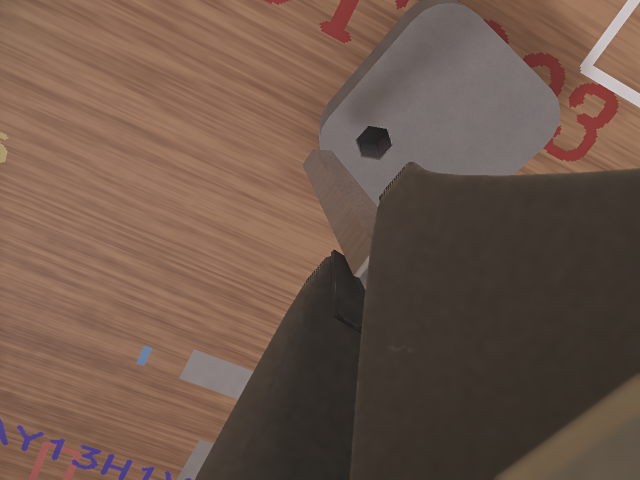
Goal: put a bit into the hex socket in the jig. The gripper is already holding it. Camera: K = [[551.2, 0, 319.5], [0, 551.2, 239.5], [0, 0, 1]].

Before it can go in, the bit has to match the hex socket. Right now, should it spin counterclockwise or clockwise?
clockwise

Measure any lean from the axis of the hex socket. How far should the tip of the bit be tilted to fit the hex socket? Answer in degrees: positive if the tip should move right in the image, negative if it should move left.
+8°

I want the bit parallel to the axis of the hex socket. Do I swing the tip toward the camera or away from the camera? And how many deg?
10 degrees toward
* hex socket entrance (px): [374, 142]
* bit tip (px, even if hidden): [320, 165]
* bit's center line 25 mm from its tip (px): [334, 188]
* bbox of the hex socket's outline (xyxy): [356, 126, 391, 158]
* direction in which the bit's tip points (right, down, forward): [-0.12, -0.33, 0.94]
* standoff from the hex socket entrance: 12.7 mm
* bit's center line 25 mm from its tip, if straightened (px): [320, 209]
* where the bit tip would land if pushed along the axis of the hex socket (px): [320, 148]
